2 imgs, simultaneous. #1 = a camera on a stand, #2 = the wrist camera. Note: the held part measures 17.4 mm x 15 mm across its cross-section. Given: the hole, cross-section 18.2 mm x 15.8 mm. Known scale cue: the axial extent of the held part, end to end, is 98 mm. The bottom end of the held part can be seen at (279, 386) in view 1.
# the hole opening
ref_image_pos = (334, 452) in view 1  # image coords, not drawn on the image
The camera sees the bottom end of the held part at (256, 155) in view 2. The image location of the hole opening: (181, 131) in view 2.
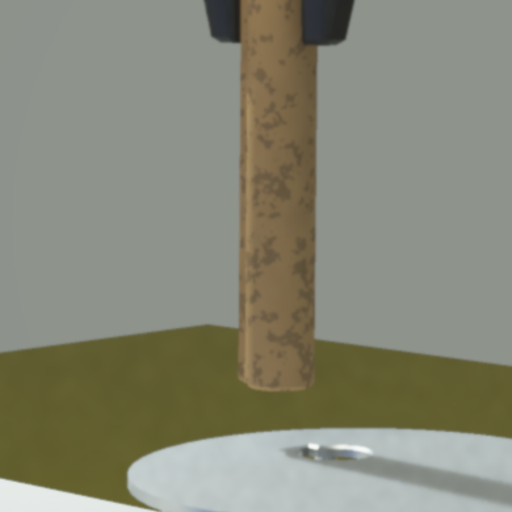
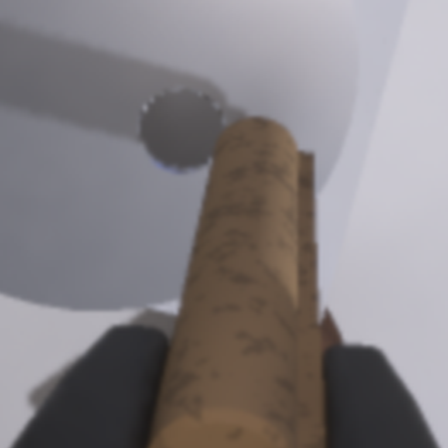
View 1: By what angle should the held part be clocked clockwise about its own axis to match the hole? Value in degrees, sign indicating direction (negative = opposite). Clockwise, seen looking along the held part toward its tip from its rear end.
9
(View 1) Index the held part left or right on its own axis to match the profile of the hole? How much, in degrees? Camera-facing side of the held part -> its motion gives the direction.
left, 9°
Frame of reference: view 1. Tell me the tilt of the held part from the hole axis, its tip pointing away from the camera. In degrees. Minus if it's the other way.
0
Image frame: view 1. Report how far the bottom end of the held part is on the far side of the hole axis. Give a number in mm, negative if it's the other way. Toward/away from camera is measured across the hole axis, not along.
8.0
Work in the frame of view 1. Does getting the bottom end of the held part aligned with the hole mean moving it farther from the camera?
no
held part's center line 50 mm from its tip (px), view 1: (281, 156)
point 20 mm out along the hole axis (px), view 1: (335, 360)
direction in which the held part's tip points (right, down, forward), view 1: [-0.01, 1.00, 0.09]
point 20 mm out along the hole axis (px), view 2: (170, 166)
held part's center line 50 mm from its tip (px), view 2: (243, 275)
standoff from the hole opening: 13.0 mm
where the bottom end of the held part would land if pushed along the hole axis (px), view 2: (258, 133)
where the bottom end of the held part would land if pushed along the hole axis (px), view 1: (279, 445)
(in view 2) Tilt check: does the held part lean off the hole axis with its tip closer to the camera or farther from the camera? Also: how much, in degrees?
0°
